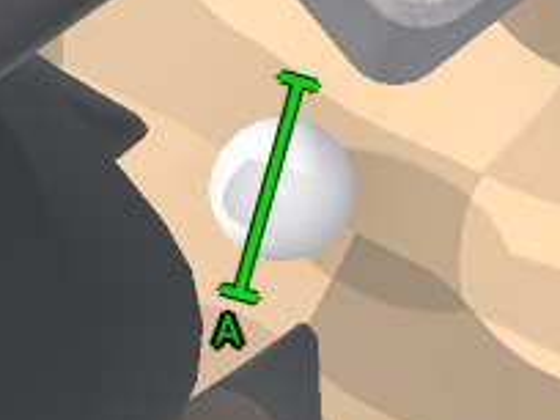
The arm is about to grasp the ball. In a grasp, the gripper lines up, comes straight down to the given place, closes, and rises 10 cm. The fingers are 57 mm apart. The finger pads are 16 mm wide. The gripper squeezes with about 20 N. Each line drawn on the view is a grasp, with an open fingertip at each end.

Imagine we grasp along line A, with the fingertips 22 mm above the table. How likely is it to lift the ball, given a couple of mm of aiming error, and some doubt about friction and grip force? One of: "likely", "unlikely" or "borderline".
likely
